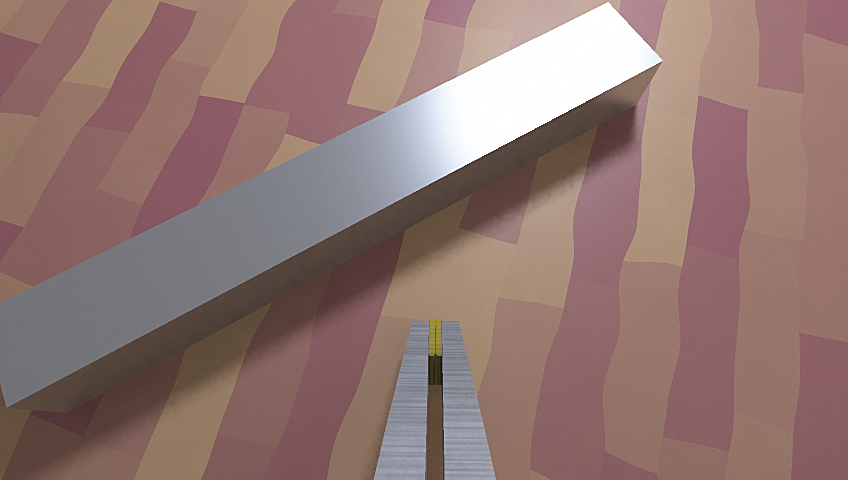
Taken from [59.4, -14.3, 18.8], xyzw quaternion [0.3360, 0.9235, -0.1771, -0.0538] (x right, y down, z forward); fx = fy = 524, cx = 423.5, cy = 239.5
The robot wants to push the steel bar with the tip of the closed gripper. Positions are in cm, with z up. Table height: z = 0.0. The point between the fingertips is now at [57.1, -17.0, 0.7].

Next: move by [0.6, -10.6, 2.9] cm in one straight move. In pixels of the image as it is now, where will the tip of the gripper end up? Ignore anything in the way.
[227, 97]

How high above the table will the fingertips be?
3.6 cm

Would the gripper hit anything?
Yes

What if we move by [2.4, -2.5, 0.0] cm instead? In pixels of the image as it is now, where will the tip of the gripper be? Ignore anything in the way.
[336, 322]

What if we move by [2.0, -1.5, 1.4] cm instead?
[357, 327]
